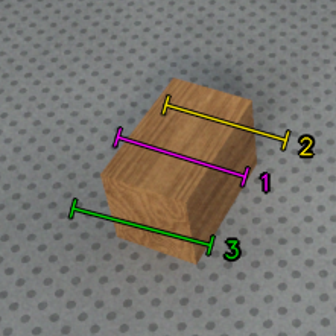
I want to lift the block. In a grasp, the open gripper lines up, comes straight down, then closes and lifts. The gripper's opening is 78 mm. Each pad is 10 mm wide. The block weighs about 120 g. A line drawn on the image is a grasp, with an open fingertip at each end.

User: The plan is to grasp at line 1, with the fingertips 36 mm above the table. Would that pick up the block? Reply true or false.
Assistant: true
